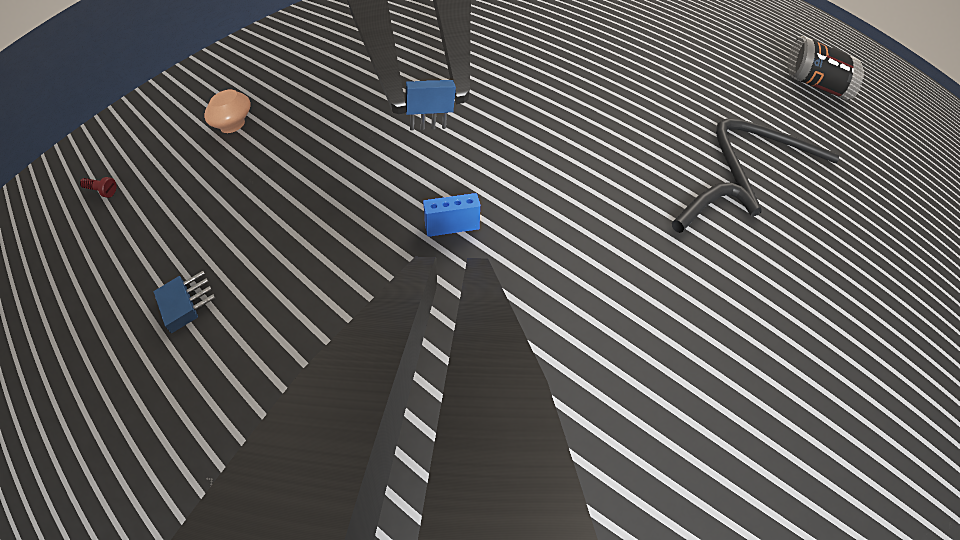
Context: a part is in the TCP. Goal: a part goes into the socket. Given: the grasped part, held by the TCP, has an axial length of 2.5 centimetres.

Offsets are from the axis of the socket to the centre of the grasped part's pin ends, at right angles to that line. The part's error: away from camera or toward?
Away from the camera.
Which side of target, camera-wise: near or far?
Far.
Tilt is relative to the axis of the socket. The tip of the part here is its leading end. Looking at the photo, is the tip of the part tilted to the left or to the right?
To the left.
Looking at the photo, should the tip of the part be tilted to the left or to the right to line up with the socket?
To the right.
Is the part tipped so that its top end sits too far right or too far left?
right
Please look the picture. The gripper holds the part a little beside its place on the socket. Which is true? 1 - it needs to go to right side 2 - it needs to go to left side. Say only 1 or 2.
1
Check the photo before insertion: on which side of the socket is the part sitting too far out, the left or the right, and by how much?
The left, 10 mm
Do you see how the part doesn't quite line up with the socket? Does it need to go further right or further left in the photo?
It needs to go further right.
